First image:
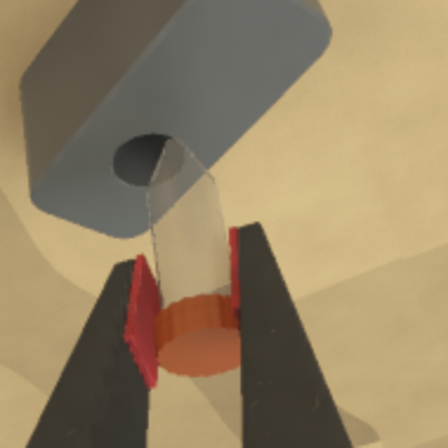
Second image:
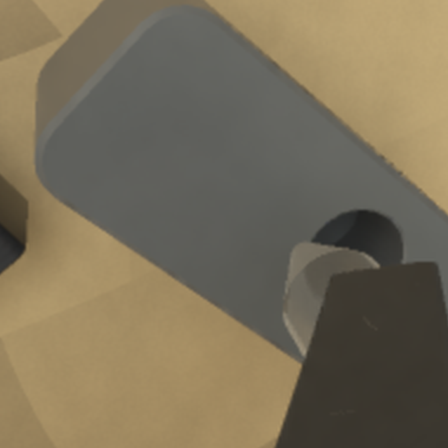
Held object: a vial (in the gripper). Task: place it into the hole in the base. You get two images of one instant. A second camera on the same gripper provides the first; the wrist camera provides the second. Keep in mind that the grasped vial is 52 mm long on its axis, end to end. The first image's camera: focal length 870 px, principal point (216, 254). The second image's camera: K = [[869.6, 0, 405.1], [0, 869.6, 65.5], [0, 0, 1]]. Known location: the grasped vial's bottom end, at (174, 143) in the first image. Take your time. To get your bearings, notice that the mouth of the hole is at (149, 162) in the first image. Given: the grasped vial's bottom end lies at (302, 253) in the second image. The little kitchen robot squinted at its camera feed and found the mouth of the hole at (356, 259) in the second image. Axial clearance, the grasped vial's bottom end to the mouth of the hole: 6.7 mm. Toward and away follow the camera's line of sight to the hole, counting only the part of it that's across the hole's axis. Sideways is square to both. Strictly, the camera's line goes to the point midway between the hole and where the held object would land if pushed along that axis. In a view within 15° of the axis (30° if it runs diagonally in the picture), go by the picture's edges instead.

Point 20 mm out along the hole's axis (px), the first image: (163, 226)
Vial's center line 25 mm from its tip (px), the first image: (188, 235)
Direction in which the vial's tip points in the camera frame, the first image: [-0.14, -0.81, 0.57]
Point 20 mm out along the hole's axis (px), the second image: (401, 319)
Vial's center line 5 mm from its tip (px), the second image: (314, 269)
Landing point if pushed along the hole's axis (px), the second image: (291, 235)
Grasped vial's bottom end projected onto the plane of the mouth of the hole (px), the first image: (169, 123)

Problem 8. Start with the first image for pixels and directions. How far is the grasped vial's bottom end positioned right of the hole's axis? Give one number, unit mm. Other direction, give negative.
6.5

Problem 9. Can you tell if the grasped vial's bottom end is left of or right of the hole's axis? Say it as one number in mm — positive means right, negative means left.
6.5

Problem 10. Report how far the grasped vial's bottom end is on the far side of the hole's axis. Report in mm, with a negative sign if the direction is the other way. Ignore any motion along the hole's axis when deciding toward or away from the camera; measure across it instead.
-10.5

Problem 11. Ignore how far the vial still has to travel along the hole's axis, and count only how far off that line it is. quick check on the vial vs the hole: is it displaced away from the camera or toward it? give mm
toward the camera, 10.5 mm

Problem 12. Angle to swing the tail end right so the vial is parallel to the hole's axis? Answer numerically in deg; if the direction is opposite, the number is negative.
4

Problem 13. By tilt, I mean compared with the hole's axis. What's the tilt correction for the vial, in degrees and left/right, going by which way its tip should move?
4° left

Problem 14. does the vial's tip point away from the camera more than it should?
no

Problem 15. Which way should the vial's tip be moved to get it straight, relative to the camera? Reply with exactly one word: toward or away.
away
